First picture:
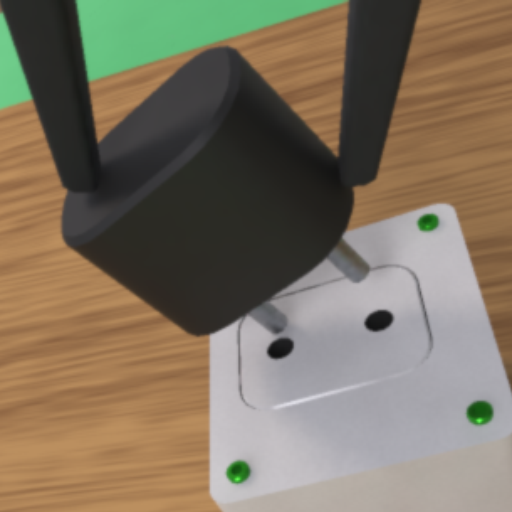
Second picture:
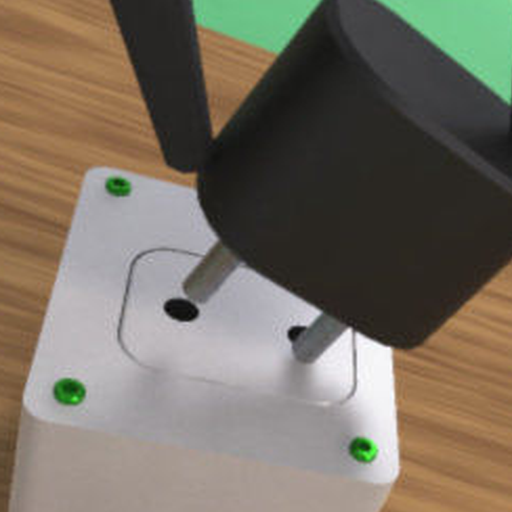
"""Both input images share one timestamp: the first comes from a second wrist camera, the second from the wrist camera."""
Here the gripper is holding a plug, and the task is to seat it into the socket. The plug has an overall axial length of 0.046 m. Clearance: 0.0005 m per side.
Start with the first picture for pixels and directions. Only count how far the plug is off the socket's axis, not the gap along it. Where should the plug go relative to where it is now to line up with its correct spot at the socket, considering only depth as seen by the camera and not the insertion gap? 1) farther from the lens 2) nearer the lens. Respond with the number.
2

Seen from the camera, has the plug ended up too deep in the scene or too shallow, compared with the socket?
Too deep

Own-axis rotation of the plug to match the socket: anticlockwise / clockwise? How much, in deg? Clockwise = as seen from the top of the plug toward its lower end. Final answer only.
0.0 deg

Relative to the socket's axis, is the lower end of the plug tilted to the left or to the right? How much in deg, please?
right, 20.8 deg

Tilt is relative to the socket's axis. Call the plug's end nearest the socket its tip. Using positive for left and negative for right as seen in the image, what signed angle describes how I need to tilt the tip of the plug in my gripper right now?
20.8°

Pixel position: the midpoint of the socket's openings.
(328, 334)

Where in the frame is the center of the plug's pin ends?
(319, 301)

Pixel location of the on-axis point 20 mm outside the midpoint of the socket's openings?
(295, 255)

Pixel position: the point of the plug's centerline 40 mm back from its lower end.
(165, 165)

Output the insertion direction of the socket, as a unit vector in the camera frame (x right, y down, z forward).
[0.35, 0.61, 0.71]

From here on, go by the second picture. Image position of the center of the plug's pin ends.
(248, 325)

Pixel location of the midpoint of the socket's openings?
(243, 323)

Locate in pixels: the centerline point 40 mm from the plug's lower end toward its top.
(427, 129)

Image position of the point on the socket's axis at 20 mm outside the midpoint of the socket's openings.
(276, 219)

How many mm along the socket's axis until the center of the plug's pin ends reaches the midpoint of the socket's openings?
4.1 mm

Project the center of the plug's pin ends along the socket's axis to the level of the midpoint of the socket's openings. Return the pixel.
(242, 345)

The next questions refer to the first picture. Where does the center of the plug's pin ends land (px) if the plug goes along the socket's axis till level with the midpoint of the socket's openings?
(326, 316)

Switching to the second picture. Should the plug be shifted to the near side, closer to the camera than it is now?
No
